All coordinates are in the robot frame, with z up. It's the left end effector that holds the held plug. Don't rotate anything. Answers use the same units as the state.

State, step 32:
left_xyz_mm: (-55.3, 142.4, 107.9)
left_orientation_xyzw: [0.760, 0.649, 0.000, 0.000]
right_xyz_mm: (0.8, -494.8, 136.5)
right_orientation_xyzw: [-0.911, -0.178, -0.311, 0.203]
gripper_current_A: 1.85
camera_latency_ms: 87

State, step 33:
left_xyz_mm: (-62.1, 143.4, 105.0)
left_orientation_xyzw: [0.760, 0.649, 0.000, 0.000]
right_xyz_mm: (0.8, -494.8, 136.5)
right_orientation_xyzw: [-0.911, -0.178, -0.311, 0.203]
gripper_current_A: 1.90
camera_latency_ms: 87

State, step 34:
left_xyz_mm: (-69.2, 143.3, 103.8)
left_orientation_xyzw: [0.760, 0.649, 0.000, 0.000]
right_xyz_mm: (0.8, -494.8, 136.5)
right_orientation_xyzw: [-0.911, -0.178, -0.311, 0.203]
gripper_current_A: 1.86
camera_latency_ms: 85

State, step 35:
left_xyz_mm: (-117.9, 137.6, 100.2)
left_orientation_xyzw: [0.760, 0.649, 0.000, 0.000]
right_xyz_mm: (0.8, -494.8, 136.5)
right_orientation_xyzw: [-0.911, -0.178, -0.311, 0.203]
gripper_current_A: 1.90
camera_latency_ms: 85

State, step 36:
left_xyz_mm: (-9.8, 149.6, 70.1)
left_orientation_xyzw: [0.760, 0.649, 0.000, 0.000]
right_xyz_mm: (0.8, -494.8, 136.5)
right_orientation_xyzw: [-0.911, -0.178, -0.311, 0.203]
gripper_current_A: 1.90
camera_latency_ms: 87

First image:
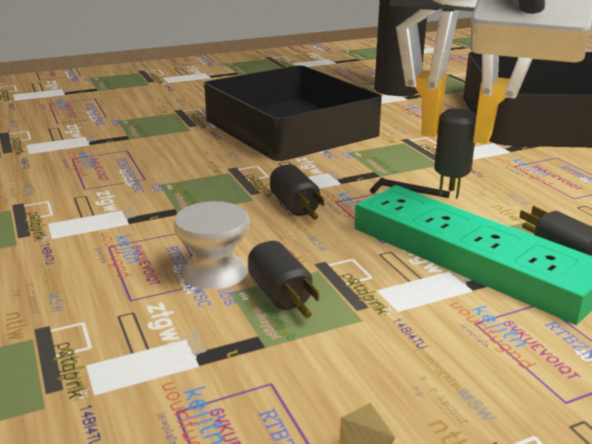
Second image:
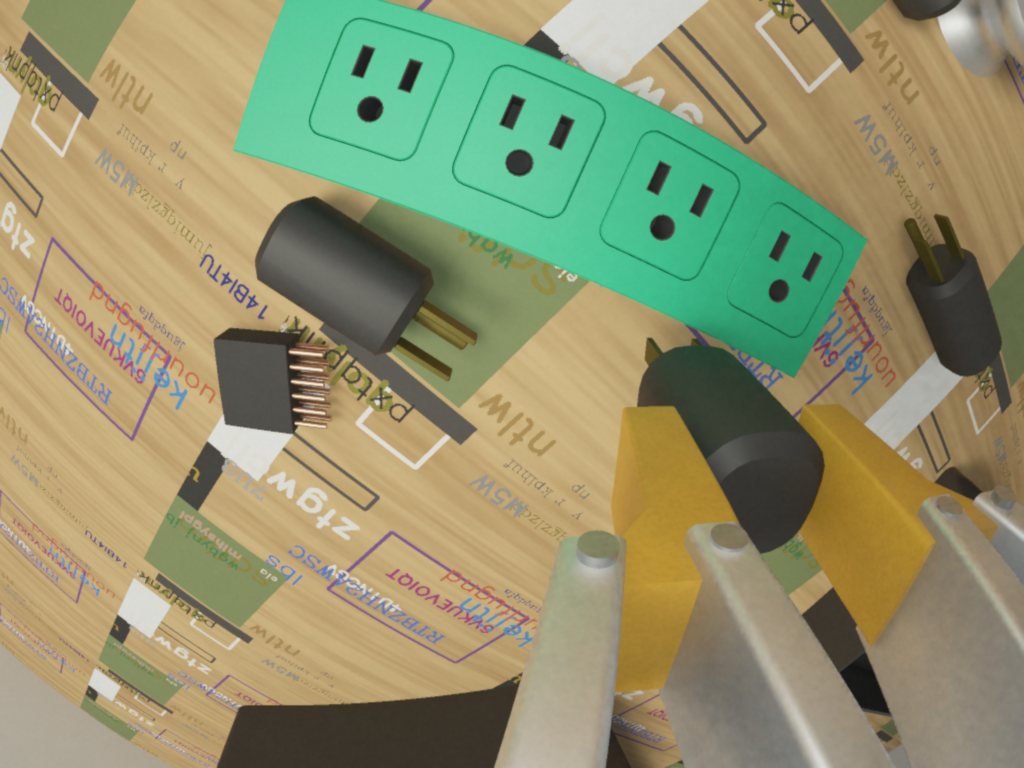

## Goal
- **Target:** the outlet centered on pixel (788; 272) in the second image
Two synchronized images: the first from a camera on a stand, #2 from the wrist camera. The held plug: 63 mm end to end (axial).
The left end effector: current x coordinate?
-9.8 mm

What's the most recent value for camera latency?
87 ms
